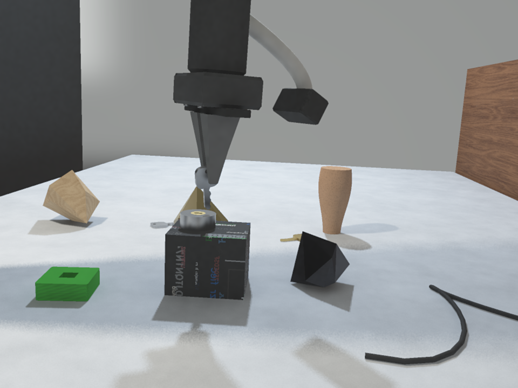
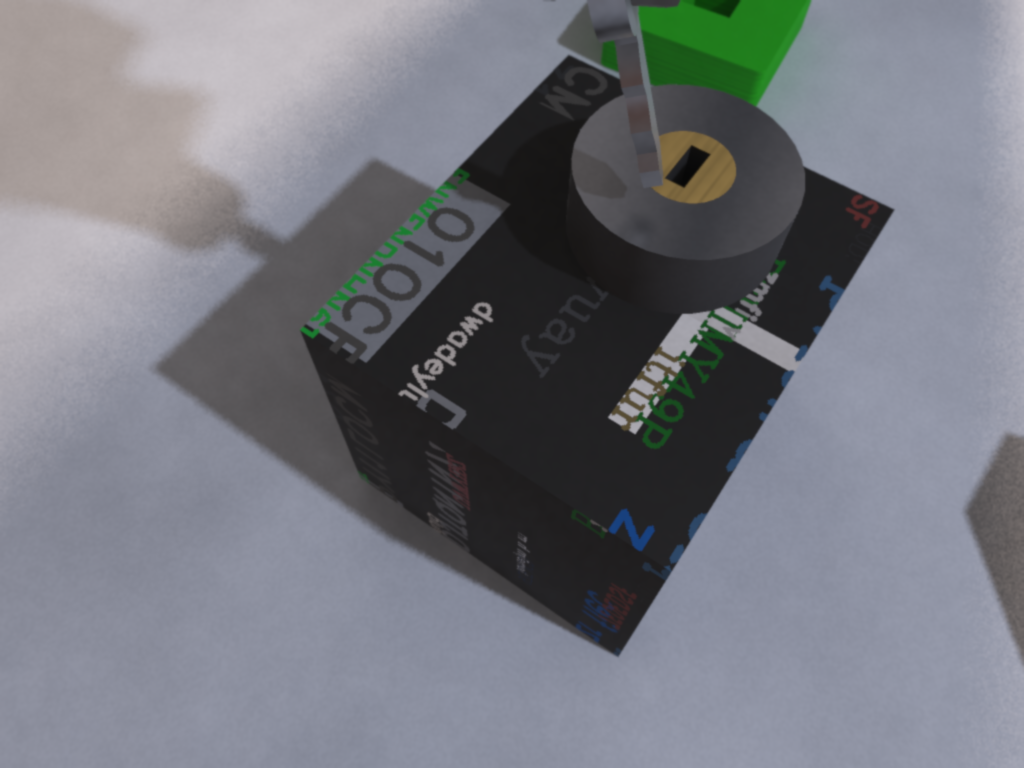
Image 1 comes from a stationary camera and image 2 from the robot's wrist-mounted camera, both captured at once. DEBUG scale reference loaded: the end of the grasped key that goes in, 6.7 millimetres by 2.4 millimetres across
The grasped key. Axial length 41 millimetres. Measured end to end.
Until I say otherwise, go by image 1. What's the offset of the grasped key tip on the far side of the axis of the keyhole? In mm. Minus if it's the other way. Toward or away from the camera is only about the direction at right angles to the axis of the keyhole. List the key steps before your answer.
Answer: Image 1: tip at (208, 208), keyhole at (198, 213)
Image 2: tip at (653, 181), keyhole at (687, 166)
Let g be the gap along the axis, d the offset away from image 1's camera, and s the offset to the right in image 1
s ≈ 8.6 mm
In image 1 it looks 3.8 mm out along the axis: 0.98 g + 0.22 d = 3.8
In image 2 it looks -3.6 mm across the axis (right is positive): 0.99 d - 0.17 s = -3.6
Solving: g = 4.4 mm, d = -2.2 mm
Final answer: -2.2
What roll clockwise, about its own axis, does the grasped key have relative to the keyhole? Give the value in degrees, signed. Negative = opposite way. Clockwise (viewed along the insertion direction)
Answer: -29
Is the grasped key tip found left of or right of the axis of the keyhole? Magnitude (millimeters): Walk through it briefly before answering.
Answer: Tip at (208, 208), keyhole at (198, 213)
Gap along the axis ≈ 4.4 mm
Pushed straight in, it lands at (208, 213)
Its miss has a component of 10.0 px right
Scale that way ≈ 1.16 px/mm
Offset = 10.0 / 1.16 = 8.6 mm
Final answer: Right, 8.6 mm
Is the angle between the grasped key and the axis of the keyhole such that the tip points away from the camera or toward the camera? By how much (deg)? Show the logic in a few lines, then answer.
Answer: If it were straight, the grasped key would be seen about 78° from end-on
It's seen about 58° from end-on
Its back end leans 78 - 58 = 20° toward the camera, so its tip points away from the camera
Final answer: Away, 20 degrees
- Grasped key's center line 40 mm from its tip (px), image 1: (206, 167)
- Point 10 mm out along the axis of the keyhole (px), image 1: (198, 201)
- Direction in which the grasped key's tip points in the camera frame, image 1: [-0.01, 0.86, 0.52]
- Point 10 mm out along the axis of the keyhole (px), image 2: (703, 108)
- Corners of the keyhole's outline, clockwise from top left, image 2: (691, 145), (710, 154), (684, 188), (664, 178)
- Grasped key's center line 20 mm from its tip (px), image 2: (625, 29)
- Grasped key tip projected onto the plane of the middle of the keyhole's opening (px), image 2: (648, 205)
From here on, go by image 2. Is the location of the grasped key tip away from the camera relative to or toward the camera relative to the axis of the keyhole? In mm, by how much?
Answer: Toward, 8.1 mm
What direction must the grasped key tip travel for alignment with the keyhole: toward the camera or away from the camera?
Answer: Away
